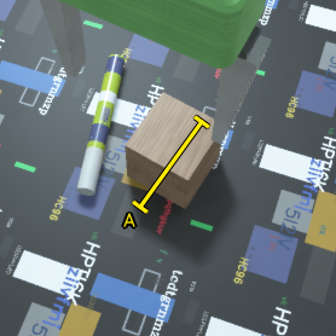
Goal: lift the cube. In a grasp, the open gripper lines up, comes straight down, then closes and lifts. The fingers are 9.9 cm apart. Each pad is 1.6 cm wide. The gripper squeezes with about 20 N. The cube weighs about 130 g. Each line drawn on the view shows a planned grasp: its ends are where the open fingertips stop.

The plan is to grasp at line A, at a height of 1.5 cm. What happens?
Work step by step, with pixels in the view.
Open fingertips: [140, 207] and [201, 121]
Way in: clear.
The fingers overlap it by 4.5 cm from their tips.
Width at the pads: 6.0 cm
Once gripped, the pads press on it head-on.
Weight: about 130 g
Center of mass: [174, 151], 0.1 cm horizontally from the middle of where it's gripped
The pads can hold that.
Answer: It's held firmly, and lifts cleanly.
